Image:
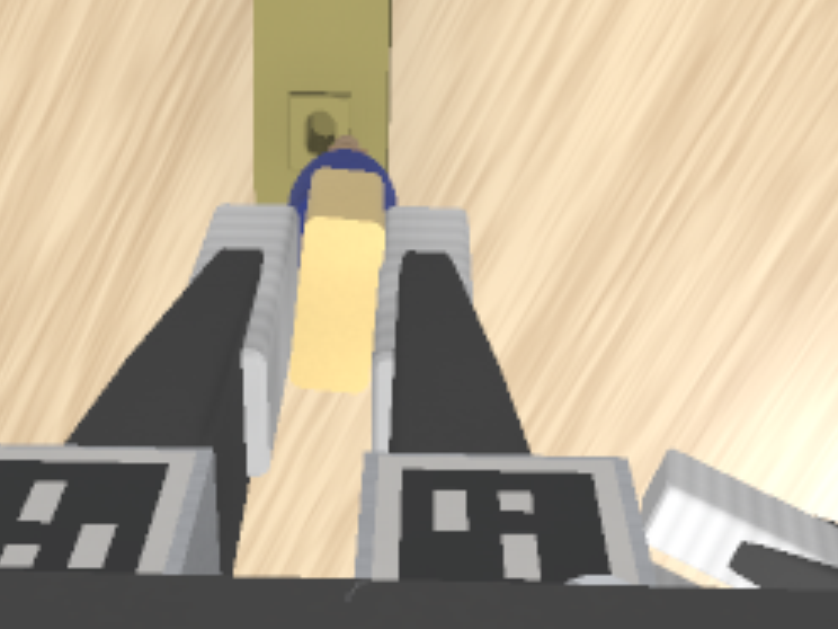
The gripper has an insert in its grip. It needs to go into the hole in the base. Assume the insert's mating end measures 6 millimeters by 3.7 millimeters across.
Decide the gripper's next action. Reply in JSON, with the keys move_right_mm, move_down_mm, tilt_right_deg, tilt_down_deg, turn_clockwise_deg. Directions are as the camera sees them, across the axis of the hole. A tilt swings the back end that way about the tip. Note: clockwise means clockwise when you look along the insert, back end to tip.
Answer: {"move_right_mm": -4.6, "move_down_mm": -0.6, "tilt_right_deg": -3, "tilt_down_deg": 0, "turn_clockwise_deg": -5}

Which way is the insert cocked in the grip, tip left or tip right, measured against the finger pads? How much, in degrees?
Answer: 3° left
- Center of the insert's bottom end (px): (345, 155)
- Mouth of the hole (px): (319, 133)
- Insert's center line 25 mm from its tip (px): (342, 204)
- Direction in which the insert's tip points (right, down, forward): [-0.02, -0.25, 0.97]

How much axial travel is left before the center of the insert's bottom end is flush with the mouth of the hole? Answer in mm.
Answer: Unclear from nearly end-on: roughly 5 to 25 mm. A look from the side would settle it.
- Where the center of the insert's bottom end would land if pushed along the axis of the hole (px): (350, 137)
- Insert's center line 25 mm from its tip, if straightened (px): (333, 204)
